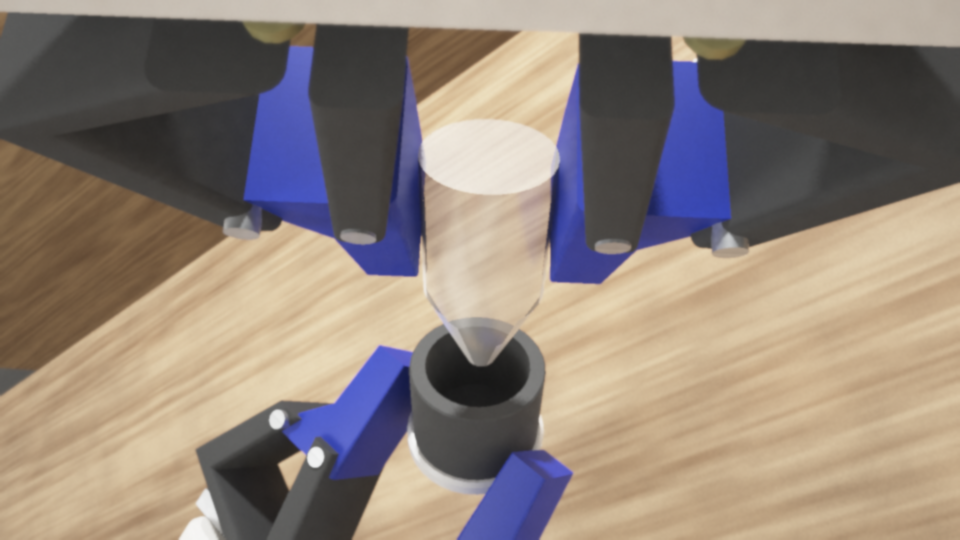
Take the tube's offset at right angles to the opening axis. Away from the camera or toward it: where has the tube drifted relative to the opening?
Toward it
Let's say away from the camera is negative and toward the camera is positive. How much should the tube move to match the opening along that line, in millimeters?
-6.8 mm
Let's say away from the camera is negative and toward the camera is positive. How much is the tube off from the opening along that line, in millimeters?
+6.8 mm
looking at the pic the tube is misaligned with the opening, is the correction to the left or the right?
to the left
